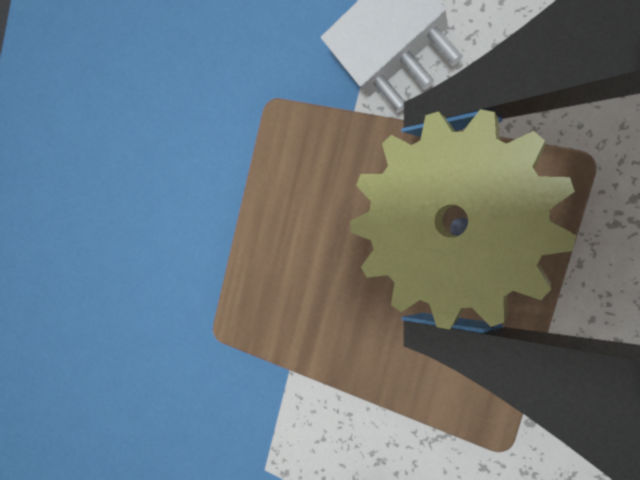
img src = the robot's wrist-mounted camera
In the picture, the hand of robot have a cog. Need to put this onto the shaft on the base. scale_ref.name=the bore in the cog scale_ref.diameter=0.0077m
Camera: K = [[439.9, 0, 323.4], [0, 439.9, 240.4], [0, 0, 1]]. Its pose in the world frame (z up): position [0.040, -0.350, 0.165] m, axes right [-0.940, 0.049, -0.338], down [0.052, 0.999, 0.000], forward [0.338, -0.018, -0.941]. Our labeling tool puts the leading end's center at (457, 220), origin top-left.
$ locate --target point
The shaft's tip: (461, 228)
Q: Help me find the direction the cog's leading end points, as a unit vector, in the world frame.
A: [-0.14, -0.05, -0.99]
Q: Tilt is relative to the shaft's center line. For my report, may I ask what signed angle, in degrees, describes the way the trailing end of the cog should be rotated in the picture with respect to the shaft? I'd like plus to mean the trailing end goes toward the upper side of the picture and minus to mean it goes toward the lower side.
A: +3.5°
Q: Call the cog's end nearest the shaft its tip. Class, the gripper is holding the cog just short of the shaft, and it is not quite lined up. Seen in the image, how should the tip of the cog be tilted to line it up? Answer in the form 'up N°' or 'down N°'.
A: down 3.5°
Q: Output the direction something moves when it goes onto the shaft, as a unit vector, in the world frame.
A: [0.00, 0.00, -1.00]
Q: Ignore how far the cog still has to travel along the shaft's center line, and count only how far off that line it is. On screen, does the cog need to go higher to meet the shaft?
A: No
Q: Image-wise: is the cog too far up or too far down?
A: Too far up
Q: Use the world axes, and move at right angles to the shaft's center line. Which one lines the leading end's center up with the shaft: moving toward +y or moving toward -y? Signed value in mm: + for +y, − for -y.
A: 1.7
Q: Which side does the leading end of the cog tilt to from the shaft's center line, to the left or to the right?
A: right
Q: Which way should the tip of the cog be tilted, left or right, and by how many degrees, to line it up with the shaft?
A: Left, 7.6 degrees
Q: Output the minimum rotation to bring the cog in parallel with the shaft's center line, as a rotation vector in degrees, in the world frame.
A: [3, -8, 0]
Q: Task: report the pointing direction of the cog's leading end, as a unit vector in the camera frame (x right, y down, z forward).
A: [0.46, -0.06, 0.89]
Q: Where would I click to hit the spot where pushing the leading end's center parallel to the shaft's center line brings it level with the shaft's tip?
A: (460, 222)
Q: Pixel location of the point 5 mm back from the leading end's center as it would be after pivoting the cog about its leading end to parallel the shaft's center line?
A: (456, 219)
